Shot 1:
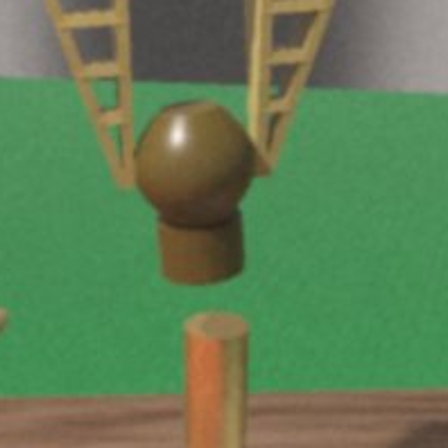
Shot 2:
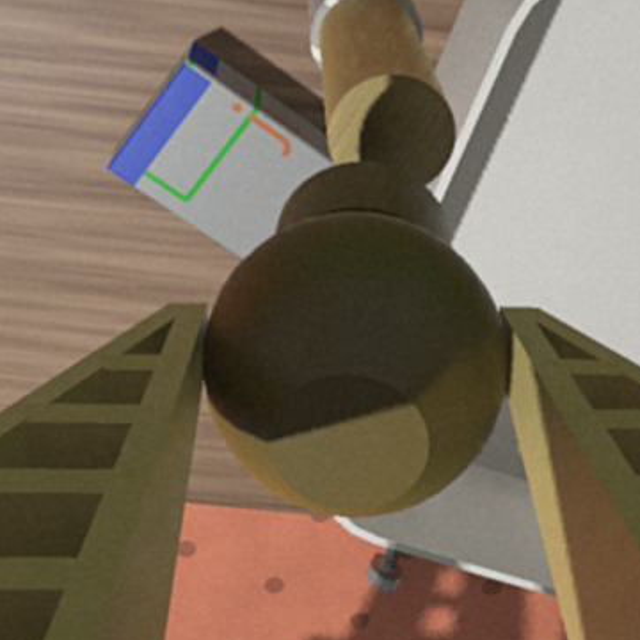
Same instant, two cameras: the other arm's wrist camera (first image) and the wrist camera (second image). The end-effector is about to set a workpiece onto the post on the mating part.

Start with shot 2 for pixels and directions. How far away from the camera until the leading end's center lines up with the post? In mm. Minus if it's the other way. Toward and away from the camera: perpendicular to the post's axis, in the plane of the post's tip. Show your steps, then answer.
Shot 2: leading end at (362, 242), post at (392, 136)
Shot 1: leading end at (203, 269), post at (216, 325)
Let g be the gap along the axis, d the offset away from shot 2's camera, and s the offset to the right in shot 2
s ≈ -7.0 mm
In shot 2 it looks 12.8 mm out along the axis: 0.34 g + 0.94 d + 0.06 s = 12.8
In shot 1 it looks 15.8 mm out along the axis: 0.9 g - 0.39 d + 0.17 s = 15.8
Solving: g = 21.6 mm, d = 6.3 mm
Final answer: -6.3

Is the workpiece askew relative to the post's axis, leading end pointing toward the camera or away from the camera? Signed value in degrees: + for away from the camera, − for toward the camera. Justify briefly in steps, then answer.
If it were straight, the workpiece would be seen about 25° from end-on
It's seen about 25° from end-on
Its back end leans 25 - 25 = 0°
Final answer: 0

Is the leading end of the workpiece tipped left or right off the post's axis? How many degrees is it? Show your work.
Leading end at (362, 242)
30 mm back along its center line: (354, 359)
If it were straight, that would be at (379, 359)
The difference has a component of 24.6 px left
At about 9.21 px/mm, that's 24.6 / 9.21 = 2.7 mm
Its back end leans asin(2.7 / 30) = 5° that way, so its leading end points right
Final answer: Right, 5°

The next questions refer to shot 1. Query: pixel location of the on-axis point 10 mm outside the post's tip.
(217, 294)

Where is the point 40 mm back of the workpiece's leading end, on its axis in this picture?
(190, 128)

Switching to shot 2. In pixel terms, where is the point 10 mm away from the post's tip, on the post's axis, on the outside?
(398, 159)

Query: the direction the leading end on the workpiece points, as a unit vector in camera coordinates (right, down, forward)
[0.08, -0.35, 0.93]

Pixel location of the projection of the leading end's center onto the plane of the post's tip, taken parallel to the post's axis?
(354, 183)

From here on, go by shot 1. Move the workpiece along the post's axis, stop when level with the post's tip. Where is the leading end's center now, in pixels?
(203, 337)

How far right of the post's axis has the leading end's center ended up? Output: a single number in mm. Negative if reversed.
-3.9

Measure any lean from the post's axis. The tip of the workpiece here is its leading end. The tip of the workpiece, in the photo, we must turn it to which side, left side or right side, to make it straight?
left
